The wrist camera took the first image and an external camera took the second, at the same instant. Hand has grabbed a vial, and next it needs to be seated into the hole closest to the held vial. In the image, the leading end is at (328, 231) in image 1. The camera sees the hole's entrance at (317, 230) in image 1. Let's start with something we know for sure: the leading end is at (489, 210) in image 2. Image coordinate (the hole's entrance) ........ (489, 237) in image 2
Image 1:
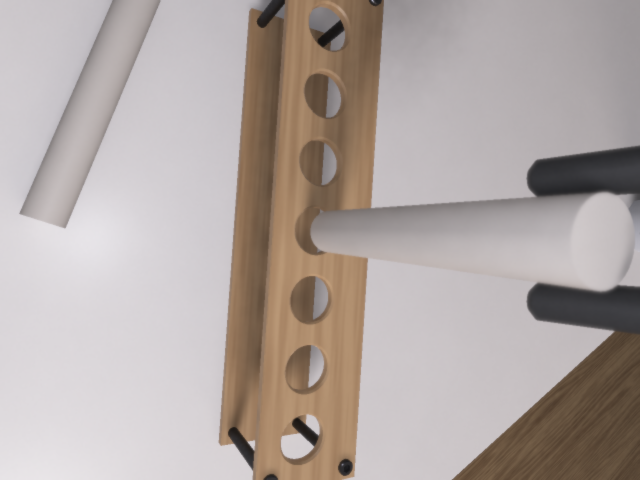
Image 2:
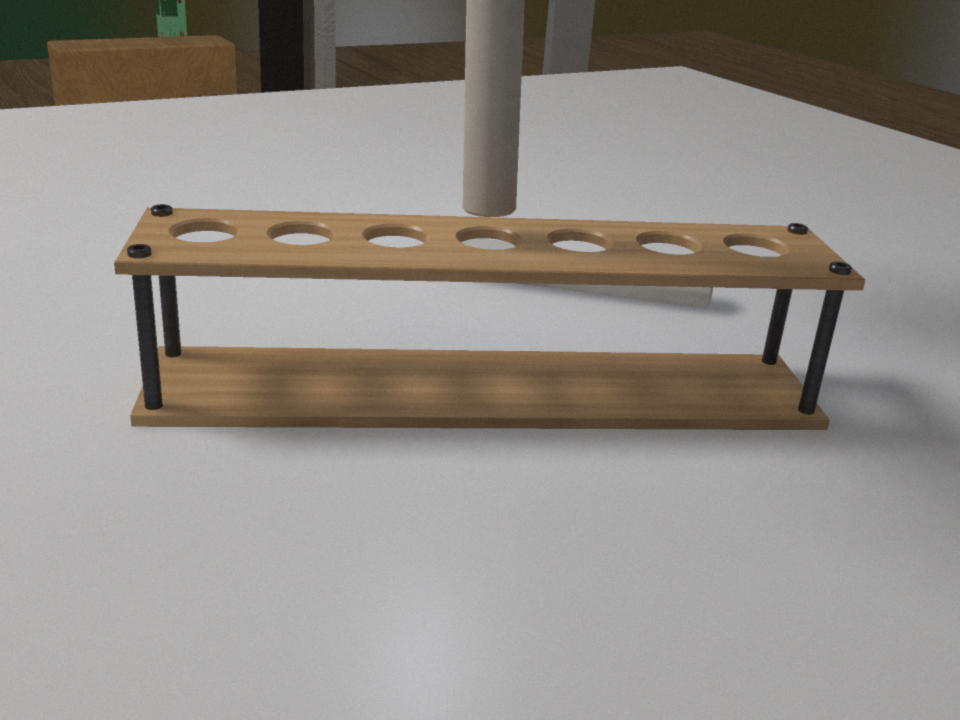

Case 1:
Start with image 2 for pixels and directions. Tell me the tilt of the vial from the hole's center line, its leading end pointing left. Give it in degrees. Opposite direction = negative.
-2.3
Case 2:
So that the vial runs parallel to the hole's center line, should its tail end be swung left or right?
right
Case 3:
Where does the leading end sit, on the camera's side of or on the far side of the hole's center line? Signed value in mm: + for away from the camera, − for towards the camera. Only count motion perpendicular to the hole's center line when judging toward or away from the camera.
-0.6
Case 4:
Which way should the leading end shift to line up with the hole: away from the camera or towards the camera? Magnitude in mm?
away, 0.6 mm
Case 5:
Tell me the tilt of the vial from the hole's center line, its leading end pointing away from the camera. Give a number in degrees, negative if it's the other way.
-4.1
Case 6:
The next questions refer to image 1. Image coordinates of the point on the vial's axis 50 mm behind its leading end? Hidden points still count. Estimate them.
(405, 234)
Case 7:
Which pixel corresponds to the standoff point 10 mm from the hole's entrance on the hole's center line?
(329, 229)
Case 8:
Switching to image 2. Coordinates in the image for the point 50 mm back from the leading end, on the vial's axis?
(494, 31)
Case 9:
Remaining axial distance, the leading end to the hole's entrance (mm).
8.4 mm
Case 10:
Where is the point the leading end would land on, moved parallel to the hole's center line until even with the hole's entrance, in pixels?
(487, 238)
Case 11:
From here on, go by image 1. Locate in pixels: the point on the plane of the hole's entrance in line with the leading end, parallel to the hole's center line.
(318, 231)
